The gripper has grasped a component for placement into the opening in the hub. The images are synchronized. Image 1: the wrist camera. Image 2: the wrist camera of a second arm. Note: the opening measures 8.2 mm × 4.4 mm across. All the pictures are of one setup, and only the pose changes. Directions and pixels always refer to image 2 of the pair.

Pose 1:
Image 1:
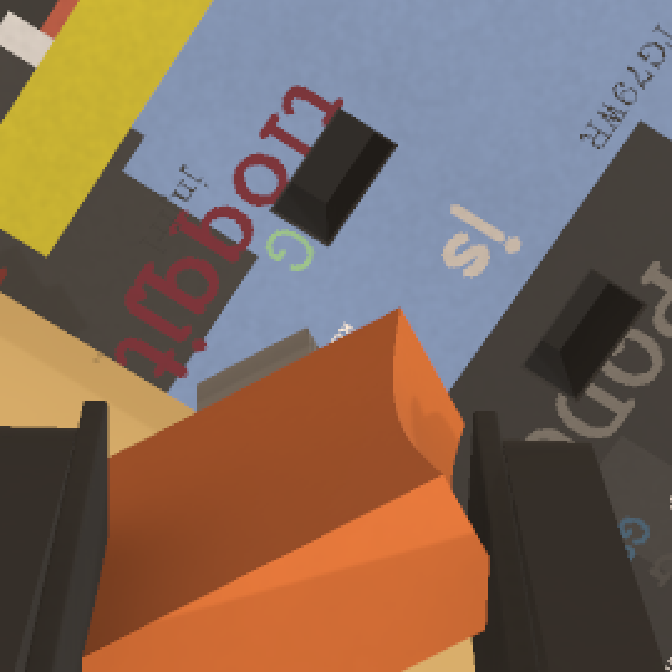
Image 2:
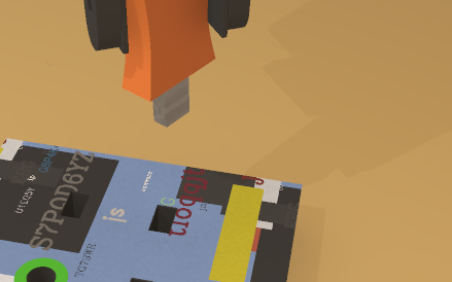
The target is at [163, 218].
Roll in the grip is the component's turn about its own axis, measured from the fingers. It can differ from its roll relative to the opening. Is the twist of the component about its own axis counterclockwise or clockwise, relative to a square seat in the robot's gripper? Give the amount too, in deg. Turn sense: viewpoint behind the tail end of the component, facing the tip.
Counterclockwise, 30°
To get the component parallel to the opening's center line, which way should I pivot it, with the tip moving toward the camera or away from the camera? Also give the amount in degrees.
Away, 1°
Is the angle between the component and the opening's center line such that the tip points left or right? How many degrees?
Right, 3°
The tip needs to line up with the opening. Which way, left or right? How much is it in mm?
Left, 1.7 mm
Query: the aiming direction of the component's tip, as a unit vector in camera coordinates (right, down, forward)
[0.02, 0.72, 0.69]
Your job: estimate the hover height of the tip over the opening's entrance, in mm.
22.8 mm

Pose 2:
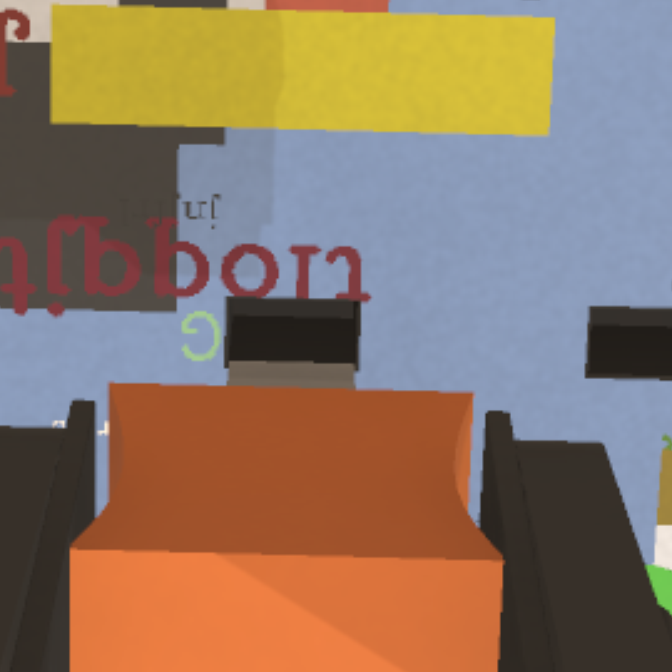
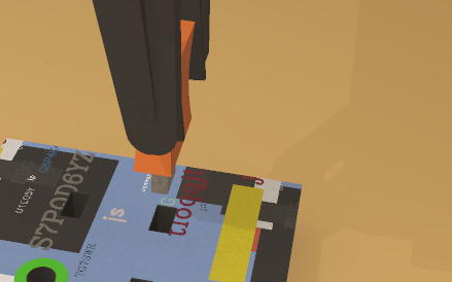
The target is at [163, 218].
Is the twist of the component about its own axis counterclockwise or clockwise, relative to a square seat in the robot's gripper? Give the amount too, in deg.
0°
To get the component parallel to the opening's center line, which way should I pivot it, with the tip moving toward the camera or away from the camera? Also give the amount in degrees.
0°
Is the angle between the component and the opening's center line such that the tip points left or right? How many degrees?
0°
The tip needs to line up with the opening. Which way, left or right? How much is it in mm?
0.0 mm
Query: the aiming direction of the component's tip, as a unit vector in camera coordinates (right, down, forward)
[-0.03, 0.71, 0.70]
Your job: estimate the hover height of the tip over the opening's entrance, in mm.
10.8 mm
